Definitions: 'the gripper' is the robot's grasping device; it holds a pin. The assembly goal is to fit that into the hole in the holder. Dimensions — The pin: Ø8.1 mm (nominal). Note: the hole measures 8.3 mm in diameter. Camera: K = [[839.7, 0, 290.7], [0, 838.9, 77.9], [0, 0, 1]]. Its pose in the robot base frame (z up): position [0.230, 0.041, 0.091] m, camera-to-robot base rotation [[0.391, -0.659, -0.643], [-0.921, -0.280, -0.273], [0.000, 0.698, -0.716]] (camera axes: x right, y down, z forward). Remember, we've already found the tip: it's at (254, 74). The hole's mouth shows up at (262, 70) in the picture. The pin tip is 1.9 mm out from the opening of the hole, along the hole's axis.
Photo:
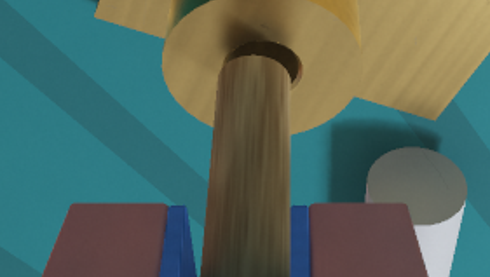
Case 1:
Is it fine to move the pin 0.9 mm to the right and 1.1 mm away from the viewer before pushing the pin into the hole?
Yes. It's already straight, so go ahead.
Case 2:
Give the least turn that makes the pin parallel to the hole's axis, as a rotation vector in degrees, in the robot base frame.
[0, 0, 0]
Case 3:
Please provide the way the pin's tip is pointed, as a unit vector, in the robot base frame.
[0.00, 0.00, -1.00]
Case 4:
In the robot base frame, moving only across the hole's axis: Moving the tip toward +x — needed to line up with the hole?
no
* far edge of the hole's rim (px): (261, 95)
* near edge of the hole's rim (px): (263, 43)
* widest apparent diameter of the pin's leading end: 51 px
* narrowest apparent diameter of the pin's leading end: 37 px
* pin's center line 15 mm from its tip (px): (249, 180)
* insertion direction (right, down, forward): [0.00, -0.70, 0.72]
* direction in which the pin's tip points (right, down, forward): [0.00, -0.70, 0.72]
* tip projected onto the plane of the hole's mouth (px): (254, 63)
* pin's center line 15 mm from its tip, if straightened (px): (249, 180)
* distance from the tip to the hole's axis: 1.4 mm
